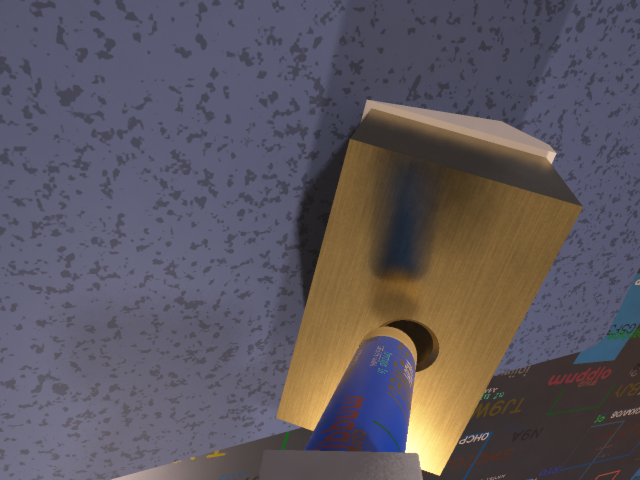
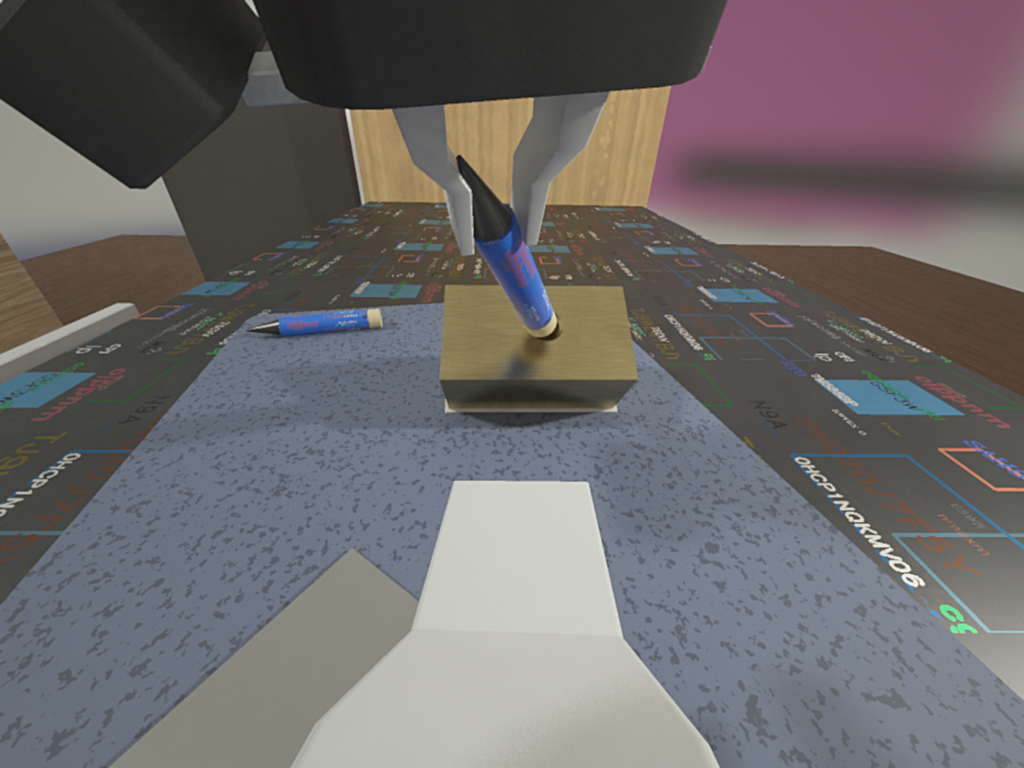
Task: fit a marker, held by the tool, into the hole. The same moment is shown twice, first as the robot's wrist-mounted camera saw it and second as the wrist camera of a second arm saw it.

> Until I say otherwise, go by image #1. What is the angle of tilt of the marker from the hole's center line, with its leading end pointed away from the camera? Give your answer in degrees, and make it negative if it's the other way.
20
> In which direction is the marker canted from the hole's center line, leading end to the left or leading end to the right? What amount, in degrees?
2° right
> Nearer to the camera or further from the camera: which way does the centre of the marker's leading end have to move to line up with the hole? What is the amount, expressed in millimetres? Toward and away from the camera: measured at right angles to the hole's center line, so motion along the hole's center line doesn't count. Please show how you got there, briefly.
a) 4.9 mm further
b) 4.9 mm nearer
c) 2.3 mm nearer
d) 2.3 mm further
Image #1: leading end at (387, 354), hole at (405, 346)
Image #2: leading end at (541, 323), hole at (545, 325)
Let g be the gap along the axis, d the offset away from image #1's camera, and s the offset to the right in image #1
s ≈ -4.8 mm
In image #1 it looks 2.8 mm out along the axis: 0.6 g + 0.8 d + 0.02 s = 2.8
In image #2 it looks -2.3 mm across the axis (right is positive): 0.9 d - 0.44 s = -2.3
Solving: g = 11.4 mm, d = -4.9 mm
So: a
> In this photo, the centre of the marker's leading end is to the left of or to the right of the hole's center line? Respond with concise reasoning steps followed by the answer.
Leading end at (387, 354), hole at (405, 346)
Gap along the axis ≈ 11.3 mm
Pushed straight in, it lands at (391, 331)
Its miss has a component of 15.7 px to the left
Scale that way ≈ 3.3 px/mm
Offset = 15.7 / 3.3 = 4.8 mm
So: Left
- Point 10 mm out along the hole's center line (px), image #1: (403, 367)
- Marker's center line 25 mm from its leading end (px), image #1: (377, 386)
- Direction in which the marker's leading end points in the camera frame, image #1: [0.23, -0.08, 0.97]
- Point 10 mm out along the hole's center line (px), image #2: (547, 315)
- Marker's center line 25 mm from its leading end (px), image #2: (530, 301)
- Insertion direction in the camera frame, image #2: [-0.03, 0.40, 0.91]
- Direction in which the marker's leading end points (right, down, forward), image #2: [0.29, 0.28, 0.91]
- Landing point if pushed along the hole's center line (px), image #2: (538, 334)
